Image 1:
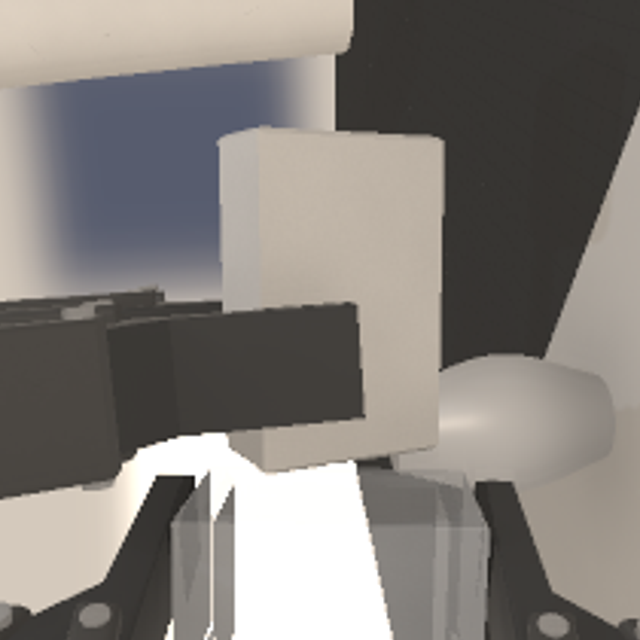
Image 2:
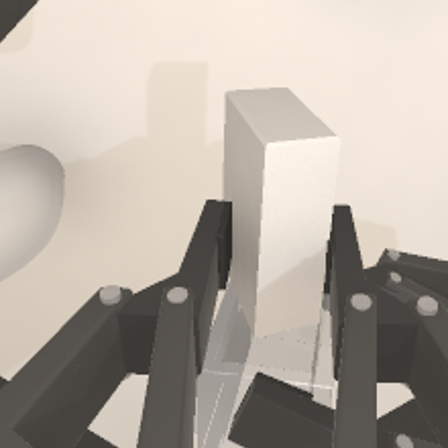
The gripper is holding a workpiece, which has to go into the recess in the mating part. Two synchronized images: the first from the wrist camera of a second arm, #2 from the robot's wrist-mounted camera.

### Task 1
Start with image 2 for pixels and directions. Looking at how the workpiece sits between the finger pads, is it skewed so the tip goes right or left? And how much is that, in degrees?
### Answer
left, 2°

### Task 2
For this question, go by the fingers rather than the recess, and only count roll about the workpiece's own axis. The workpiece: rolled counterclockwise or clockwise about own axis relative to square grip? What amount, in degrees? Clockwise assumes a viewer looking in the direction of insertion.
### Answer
counterclockwise, 22°

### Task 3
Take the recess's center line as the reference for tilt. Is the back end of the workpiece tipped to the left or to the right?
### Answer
right

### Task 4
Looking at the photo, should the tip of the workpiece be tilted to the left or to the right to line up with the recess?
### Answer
To the right.

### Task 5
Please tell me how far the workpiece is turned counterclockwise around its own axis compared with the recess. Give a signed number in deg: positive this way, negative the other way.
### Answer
29

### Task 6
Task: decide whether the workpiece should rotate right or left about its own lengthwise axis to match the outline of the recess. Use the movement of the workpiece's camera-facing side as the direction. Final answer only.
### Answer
left

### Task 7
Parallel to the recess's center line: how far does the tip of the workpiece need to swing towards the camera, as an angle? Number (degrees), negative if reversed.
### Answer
1

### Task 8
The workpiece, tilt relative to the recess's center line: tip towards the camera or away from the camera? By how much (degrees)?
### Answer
away, 1°
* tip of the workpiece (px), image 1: [332, 449]
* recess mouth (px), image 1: [334, 492]
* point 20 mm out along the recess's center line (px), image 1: [336, 391]
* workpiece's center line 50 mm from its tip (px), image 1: [331, 192]
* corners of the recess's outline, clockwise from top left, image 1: [235, 472], [438, 477], [450, 516], [213, 510]
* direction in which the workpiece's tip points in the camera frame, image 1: [0.00, 0.98, 0.18]
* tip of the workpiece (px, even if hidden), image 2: [266, 290]
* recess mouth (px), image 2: [279, 310]
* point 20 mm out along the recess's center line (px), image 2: [281, 257]
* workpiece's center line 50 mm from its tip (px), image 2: [276, 145]
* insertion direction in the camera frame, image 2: [-0.05, 0.93, 0.38]
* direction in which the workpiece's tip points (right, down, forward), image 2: [-0.08, 0.91, 0.40]
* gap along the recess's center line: 7.5 mm
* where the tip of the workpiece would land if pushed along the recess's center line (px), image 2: [266, 309]
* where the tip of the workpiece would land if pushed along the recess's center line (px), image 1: [331, 486]
